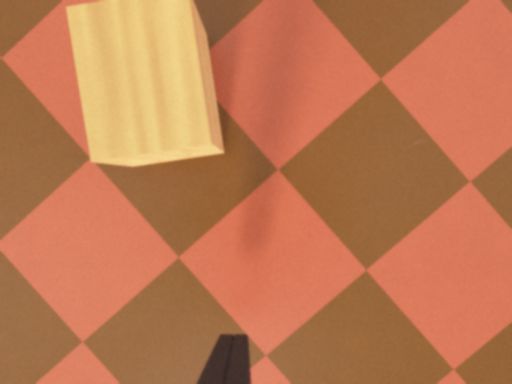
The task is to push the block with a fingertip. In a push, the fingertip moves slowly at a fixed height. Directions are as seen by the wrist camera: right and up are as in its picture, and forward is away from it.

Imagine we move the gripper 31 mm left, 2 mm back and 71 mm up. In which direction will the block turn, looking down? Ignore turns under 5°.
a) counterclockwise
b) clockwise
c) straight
b
